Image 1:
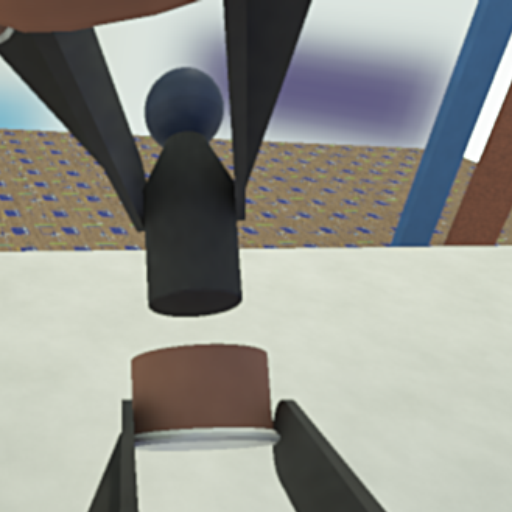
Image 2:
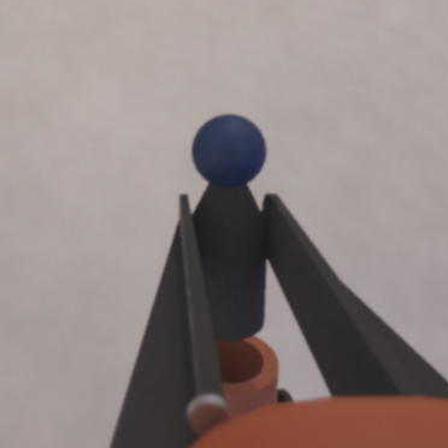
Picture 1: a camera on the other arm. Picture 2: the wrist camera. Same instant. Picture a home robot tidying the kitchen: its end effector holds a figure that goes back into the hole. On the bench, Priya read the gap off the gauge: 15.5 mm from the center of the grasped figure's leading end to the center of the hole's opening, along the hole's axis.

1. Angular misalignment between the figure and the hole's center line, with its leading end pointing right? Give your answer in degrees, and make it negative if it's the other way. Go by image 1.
0
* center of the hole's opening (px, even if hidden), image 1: (198, 359)
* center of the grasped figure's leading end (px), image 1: (195, 305)
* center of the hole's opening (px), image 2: (224, 357)
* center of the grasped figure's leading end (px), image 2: (225, 318)
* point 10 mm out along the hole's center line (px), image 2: (225, 332)
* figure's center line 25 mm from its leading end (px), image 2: (226, 252)
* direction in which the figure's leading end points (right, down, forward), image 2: [0.02, 0.97, 0.23]
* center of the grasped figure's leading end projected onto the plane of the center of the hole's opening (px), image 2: (224, 357)
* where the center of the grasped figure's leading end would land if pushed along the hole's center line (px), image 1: (197, 359)
